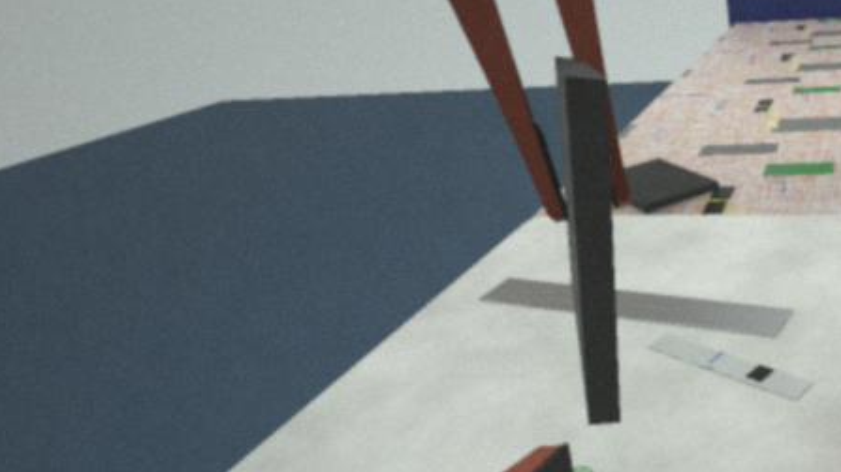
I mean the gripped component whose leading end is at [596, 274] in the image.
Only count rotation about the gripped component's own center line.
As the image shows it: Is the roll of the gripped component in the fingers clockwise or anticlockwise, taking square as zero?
clockwise
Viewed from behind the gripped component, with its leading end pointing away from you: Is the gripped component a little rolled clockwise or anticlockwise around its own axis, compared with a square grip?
anticlockwise
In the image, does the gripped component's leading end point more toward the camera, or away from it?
toward
